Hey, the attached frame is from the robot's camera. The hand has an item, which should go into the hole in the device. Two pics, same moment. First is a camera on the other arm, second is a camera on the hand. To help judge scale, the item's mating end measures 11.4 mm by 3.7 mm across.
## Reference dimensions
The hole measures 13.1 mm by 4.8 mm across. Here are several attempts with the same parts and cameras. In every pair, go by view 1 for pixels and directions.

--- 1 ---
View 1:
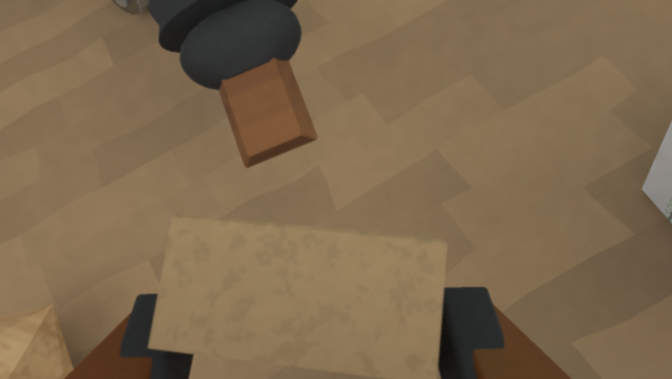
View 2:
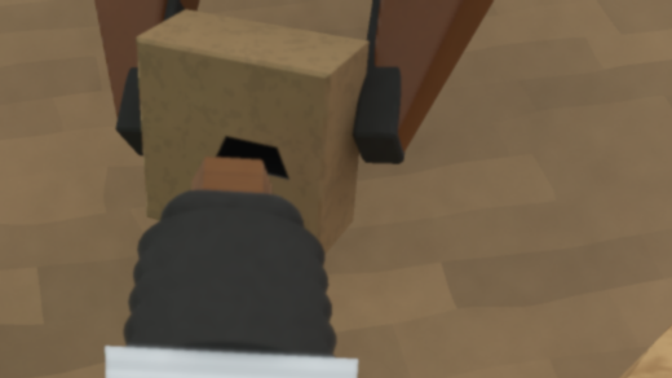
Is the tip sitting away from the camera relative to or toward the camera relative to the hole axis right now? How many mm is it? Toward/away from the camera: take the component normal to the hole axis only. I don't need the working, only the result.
Toward, 3.2 mm
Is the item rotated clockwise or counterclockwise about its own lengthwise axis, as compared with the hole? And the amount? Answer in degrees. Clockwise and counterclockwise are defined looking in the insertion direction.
Clockwise, 4°
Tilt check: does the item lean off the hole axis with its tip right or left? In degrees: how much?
Right, 26°
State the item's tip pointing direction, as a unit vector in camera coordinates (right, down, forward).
[0.34, 0.90, -0.27]

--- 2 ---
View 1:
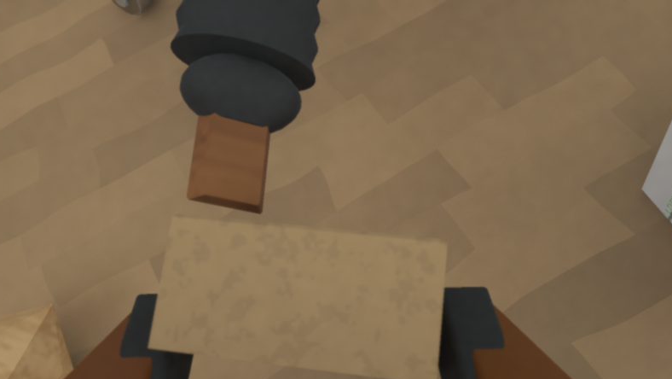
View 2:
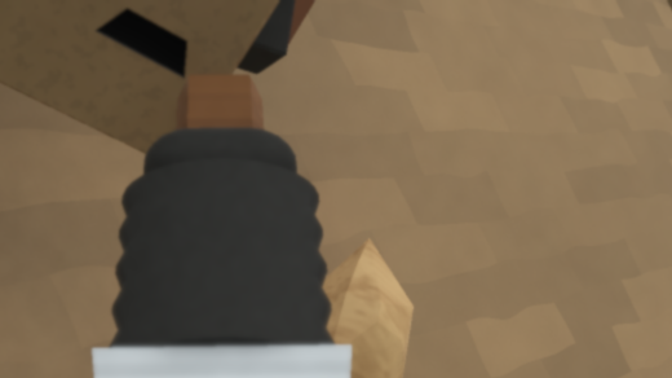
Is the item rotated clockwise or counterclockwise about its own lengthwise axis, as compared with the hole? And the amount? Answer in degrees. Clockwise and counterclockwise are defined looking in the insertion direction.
Counterclockwise, 31°
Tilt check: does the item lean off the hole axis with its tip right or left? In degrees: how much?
Right, 3°
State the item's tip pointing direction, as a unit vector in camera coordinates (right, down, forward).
[-0.06, 0.94, -0.33]

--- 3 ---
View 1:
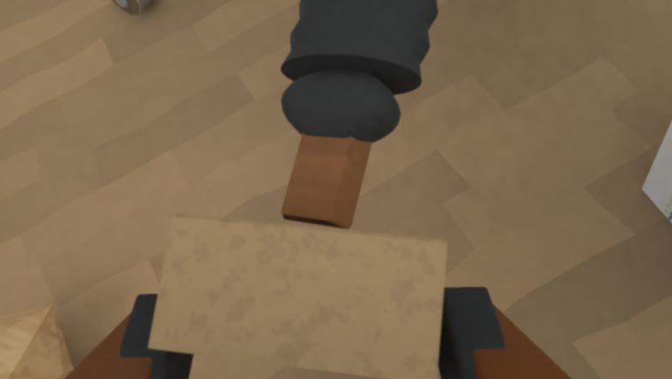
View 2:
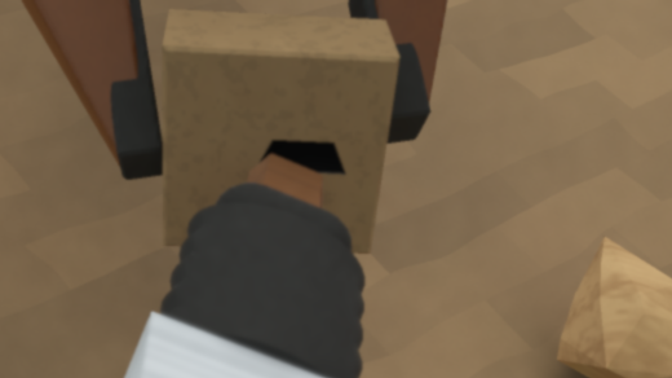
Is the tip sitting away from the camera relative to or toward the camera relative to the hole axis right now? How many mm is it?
Away, 0.5 mm
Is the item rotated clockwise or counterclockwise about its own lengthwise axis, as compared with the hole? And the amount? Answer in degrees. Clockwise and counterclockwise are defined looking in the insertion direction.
Clockwise, 18°
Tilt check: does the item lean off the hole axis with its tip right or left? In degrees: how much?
Left, 7°
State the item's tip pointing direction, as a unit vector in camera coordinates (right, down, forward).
[-0.24, 0.95, -0.21]
